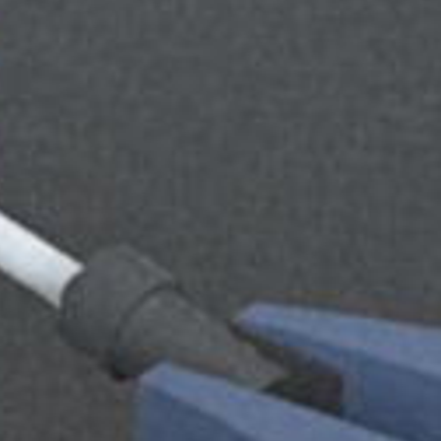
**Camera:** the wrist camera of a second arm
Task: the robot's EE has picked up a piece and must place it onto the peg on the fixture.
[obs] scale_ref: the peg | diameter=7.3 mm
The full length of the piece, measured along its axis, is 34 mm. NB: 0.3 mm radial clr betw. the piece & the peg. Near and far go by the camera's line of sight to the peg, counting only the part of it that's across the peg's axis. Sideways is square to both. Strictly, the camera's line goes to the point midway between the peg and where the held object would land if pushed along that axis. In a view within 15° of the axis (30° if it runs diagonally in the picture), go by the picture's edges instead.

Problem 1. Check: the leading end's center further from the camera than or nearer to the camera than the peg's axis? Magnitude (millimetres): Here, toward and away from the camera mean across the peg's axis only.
nearer, 0.8 mm

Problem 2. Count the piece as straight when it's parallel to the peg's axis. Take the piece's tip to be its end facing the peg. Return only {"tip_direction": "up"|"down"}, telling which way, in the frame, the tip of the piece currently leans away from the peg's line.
{"tip_direction": "up"}

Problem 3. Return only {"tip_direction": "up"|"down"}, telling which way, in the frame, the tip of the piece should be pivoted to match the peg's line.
{"tip_direction": "down"}

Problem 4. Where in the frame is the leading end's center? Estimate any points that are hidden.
(95, 293)

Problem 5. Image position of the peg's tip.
(74, 289)

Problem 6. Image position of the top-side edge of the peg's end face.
(86, 270)

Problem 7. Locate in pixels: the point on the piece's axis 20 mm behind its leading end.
(189, 363)

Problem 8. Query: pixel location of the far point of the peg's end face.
(84, 295)

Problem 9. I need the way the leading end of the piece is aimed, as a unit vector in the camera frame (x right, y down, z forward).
[-0.66, -0.44, 0.61]

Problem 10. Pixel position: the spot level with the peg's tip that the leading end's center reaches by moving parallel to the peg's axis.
(76, 281)

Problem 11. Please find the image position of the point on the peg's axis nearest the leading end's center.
(93, 301)

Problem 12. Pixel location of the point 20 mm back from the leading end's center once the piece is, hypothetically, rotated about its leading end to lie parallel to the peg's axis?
(193, 356)

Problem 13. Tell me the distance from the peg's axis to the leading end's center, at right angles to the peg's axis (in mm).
1.5 mm
